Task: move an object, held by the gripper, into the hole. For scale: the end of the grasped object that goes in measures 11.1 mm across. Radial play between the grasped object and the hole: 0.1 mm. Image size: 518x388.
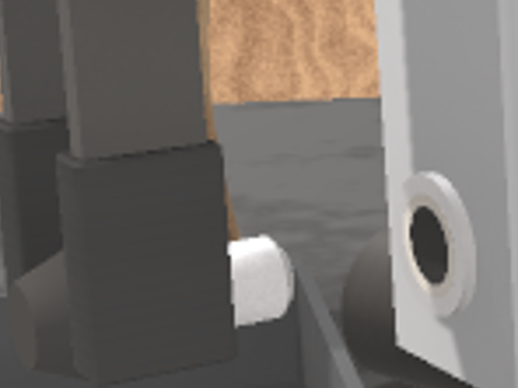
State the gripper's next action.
It's lined up and straight, so guide it straight in.
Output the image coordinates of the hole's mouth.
(429, 245)
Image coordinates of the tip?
(281, 274)
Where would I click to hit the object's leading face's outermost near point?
(292, 272)
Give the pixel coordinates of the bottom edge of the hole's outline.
(437, 285)
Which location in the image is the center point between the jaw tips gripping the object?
(120, 339)
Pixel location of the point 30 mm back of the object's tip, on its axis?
(60, 318)
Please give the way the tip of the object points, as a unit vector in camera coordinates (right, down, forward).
[0.81, -0.17, 0.56]
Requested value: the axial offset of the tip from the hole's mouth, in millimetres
22.3 mm
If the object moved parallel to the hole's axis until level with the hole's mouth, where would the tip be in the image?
(429, 245)
